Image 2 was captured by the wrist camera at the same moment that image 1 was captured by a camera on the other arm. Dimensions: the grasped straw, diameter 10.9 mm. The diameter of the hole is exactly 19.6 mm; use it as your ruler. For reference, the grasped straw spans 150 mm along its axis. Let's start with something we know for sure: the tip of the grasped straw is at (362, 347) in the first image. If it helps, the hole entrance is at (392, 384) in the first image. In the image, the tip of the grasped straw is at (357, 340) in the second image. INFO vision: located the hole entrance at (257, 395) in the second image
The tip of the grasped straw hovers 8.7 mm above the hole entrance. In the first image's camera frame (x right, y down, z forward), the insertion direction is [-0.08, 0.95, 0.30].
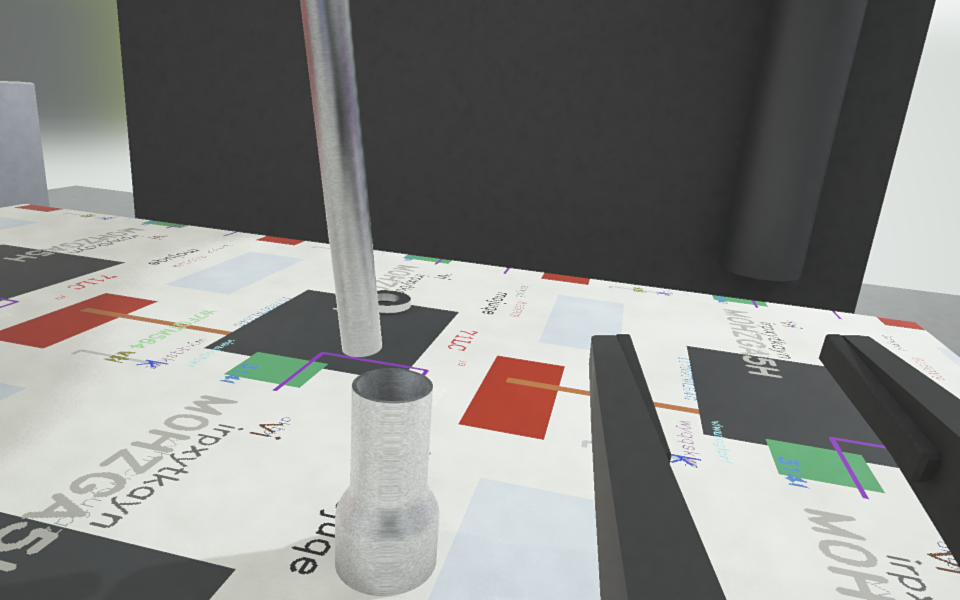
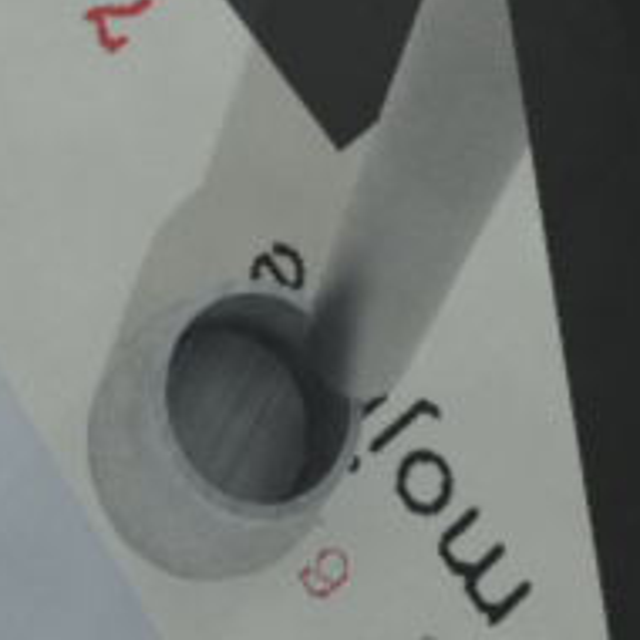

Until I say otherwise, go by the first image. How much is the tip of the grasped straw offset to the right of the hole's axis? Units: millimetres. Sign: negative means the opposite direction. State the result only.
-8.6

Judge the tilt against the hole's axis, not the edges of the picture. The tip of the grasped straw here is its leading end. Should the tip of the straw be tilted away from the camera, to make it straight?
No

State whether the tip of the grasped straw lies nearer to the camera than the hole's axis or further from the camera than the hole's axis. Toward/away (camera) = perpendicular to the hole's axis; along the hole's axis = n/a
further

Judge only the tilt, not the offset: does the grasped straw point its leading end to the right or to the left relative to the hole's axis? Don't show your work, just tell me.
right

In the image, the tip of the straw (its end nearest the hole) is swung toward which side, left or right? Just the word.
right
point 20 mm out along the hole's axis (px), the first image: (395, 316)
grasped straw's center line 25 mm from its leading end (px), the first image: (353, 263)
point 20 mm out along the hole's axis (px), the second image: (285, 371)
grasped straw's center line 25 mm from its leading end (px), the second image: (394, 257)
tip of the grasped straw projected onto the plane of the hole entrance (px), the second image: (342, 351)
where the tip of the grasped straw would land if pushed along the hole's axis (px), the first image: (361, 376)
